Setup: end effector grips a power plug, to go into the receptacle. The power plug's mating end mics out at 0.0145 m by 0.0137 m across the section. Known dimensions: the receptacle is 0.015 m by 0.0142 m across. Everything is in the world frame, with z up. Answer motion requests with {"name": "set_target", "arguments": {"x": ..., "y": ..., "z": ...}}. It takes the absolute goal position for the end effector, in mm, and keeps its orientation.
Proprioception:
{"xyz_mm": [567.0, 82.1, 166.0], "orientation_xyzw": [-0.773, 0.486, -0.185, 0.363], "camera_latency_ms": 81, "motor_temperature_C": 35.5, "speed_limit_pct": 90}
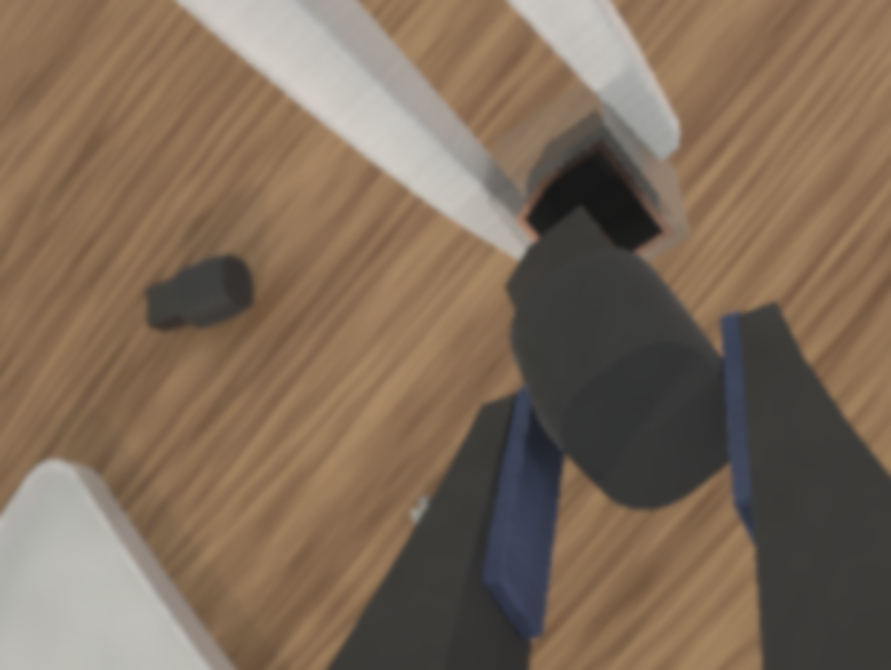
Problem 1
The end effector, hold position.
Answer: {"name": "set_target", "arguments": {"x": 567.0, "y": 82.1, "z": 166.0}}
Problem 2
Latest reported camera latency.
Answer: 81 ms
